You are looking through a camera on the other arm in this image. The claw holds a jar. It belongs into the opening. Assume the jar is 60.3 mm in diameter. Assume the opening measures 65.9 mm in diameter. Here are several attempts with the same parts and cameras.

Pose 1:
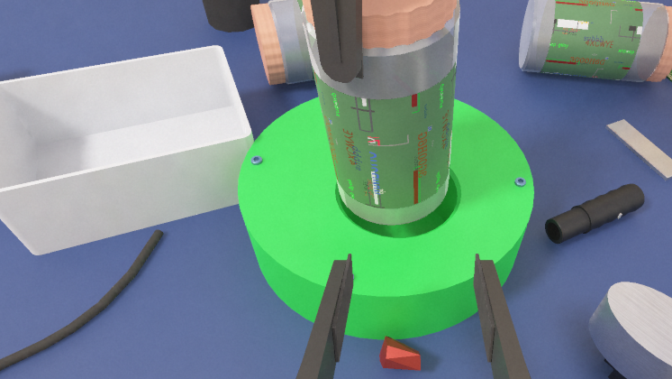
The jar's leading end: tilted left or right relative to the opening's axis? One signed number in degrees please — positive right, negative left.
+3
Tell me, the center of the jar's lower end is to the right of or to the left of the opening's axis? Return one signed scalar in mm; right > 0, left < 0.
-2.8
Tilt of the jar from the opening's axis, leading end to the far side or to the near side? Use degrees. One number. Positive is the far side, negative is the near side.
+4
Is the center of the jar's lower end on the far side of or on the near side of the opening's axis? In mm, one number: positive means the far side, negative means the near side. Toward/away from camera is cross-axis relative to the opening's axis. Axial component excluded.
+1.8
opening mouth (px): [398, 189]

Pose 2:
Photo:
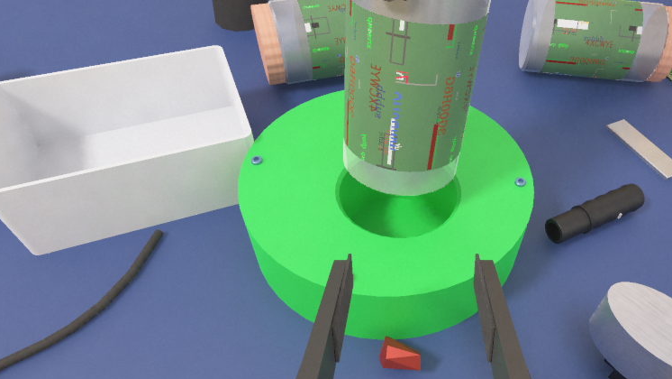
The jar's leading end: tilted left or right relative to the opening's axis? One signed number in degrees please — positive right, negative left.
-4
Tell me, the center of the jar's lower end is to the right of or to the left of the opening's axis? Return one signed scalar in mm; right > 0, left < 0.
+0.3
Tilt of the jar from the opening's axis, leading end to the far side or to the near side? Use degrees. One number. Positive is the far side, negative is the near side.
-9
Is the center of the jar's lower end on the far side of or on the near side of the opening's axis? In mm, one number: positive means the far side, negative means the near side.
+3.8
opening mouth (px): [398, 189]

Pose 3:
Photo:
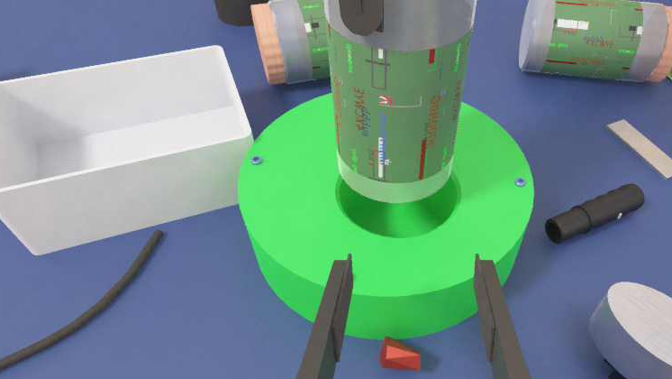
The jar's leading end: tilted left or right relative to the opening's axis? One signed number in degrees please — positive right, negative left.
0
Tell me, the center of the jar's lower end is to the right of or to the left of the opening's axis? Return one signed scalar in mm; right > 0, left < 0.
-2.3
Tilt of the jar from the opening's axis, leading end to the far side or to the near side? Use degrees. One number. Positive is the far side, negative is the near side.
-1
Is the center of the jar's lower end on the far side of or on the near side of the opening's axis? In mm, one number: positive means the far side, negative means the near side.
+4.0
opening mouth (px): [398, 189]

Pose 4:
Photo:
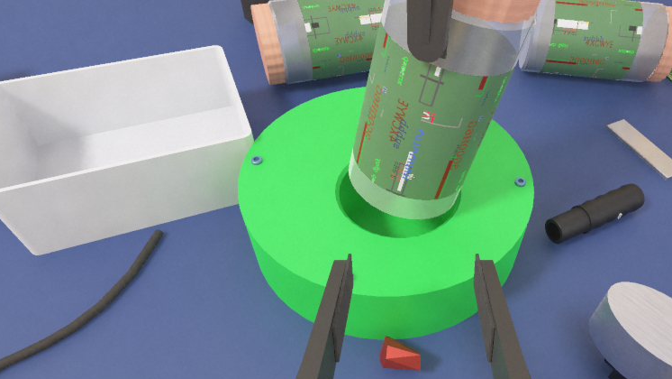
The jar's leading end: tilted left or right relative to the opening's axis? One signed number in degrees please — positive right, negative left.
-12
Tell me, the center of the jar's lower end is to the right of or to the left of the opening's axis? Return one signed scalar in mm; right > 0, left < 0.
+2.3
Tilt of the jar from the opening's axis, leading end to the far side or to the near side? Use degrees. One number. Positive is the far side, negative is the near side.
-4
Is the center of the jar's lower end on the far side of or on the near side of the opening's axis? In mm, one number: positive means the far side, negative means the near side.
-0.7
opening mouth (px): [398, 189]

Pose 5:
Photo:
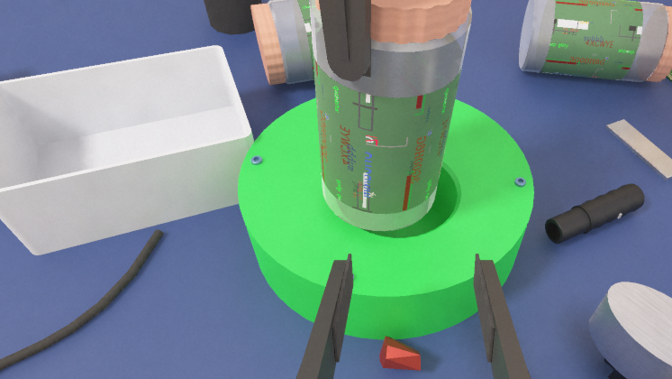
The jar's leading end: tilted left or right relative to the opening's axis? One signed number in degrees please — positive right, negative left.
-3
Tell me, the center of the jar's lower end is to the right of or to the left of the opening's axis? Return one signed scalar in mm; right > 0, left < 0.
-10.5
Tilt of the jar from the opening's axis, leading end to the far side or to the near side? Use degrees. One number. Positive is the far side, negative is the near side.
+2
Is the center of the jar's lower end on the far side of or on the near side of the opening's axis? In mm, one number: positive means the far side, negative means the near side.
-5.6
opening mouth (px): [398, 189]

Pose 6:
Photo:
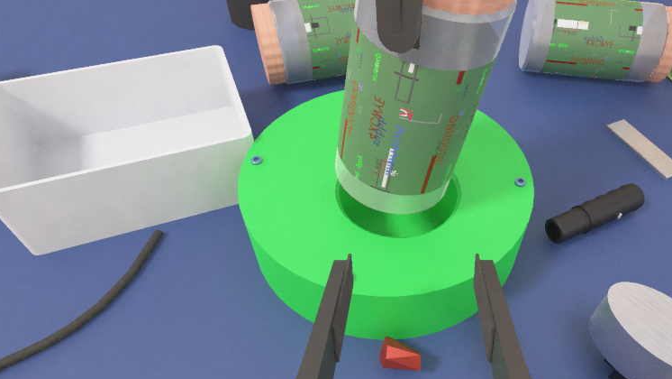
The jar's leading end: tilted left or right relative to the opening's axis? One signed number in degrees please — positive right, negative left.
-10
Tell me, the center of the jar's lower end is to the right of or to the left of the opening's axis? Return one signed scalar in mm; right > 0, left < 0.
-3.9
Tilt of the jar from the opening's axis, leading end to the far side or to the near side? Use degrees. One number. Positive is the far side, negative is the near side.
0
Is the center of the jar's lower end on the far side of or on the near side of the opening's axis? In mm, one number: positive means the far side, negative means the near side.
-1.4
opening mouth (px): [398, 189]

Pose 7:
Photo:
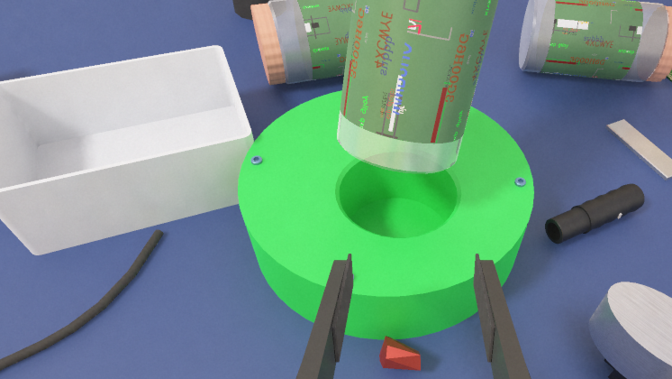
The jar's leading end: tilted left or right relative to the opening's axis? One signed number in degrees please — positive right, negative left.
-9
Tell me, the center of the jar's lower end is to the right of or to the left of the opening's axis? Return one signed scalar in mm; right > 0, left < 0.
-1.4
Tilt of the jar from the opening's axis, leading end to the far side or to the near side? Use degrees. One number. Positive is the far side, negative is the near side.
-20
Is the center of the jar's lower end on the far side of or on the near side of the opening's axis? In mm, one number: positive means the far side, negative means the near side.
-3.9
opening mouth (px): [398, 189]

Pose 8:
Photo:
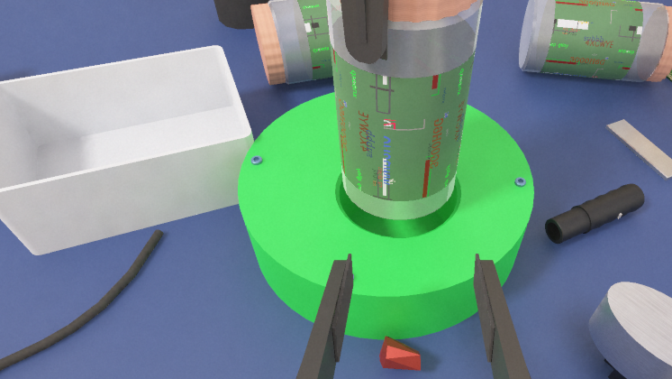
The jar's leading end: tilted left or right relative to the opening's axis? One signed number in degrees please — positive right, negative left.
0
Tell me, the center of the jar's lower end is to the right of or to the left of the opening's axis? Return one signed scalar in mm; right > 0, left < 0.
0.0
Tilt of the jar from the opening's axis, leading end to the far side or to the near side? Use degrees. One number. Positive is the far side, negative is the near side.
0
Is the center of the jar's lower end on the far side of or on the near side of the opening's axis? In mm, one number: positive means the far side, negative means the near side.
0.0
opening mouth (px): [398, 189]
